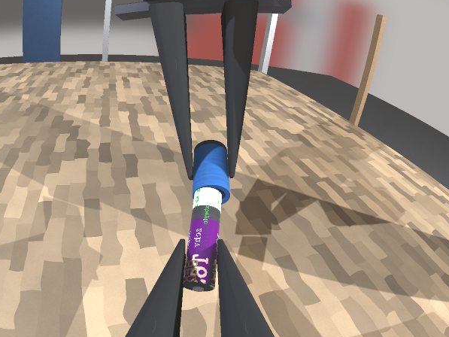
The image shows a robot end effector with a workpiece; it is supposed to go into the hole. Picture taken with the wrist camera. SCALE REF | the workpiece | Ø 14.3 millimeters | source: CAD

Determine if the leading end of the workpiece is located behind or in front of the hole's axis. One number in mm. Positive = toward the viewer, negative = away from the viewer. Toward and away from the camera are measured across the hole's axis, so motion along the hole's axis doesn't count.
5.7
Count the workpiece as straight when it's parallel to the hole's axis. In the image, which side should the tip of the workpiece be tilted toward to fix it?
Left
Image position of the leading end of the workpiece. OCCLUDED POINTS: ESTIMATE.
x=208, y=194
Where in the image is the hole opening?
x=211, y=196
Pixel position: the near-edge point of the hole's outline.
x=211, y=187
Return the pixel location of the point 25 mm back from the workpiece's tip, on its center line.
x=203, y=237
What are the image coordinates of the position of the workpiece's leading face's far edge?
x=208, y=202
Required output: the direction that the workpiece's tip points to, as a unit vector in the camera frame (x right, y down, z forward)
[0.10, -0.72, 0.69]
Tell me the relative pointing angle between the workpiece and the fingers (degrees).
33
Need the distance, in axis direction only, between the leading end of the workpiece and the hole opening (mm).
3.0
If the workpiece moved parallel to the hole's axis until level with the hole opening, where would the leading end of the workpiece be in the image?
x=208, y=190
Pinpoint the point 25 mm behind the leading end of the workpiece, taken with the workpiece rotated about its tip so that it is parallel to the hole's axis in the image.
x=208, y=237
